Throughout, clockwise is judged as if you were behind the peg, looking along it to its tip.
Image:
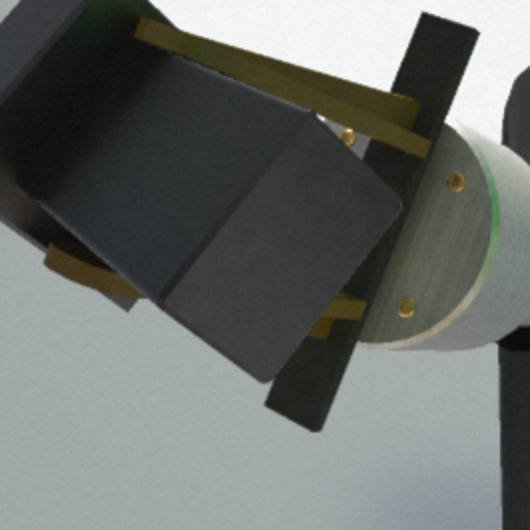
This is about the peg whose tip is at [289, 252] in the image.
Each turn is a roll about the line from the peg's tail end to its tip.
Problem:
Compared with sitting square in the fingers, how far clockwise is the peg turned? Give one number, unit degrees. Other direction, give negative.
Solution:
-19
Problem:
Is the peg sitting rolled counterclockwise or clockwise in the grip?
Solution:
counterclockwise
